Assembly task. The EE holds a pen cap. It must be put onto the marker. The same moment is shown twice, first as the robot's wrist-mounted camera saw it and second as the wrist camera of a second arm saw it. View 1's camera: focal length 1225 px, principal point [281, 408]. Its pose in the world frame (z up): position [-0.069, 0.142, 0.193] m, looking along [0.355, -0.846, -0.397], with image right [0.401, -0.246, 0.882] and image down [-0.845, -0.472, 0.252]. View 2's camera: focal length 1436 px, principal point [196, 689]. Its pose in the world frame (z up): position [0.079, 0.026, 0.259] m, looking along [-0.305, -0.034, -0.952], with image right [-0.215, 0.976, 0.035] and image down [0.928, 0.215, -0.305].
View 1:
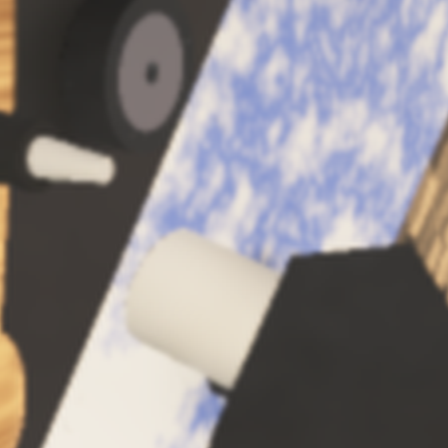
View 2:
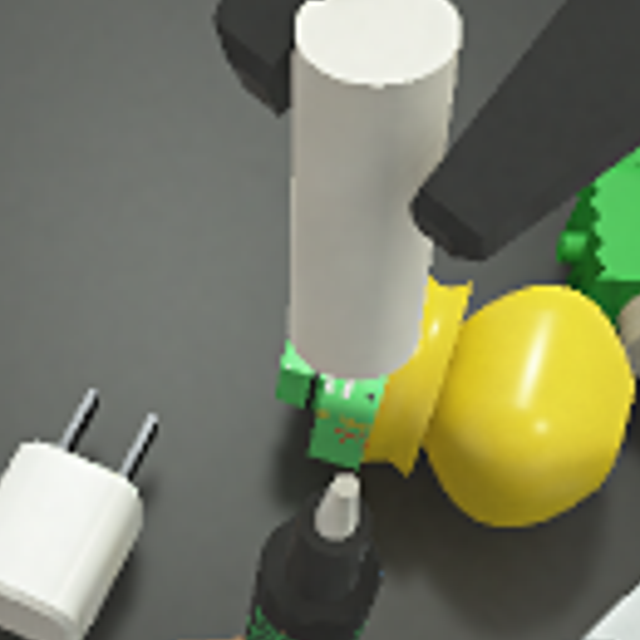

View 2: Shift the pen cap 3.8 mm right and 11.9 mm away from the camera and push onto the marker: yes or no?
No. That move goes the wrong way. Swing the pen cap's tail end 7.1° right and 9.0° toward the camera, pivoting on its leading end. Shift the pen cap 3.8 mm right and 11.9 mm toward the camera. Then slide it straight on.
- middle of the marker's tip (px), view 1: [105, 170]
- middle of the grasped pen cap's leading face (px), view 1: [162, 284]
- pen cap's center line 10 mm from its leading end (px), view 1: [230, 318]
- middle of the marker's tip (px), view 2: [346, 485]
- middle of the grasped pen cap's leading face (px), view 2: [354, 331]
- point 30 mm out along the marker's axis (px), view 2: [386, 351]
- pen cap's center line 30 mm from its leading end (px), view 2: [371, 109]
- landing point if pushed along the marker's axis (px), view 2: [338, 391]
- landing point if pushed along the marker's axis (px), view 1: [70, 261]
